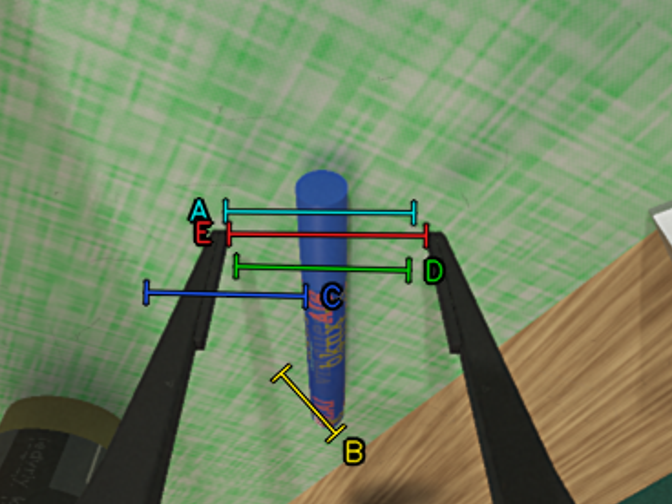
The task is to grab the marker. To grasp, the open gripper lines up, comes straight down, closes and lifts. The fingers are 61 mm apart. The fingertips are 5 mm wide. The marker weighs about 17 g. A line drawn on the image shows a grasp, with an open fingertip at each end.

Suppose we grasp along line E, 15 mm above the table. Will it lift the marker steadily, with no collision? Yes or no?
No
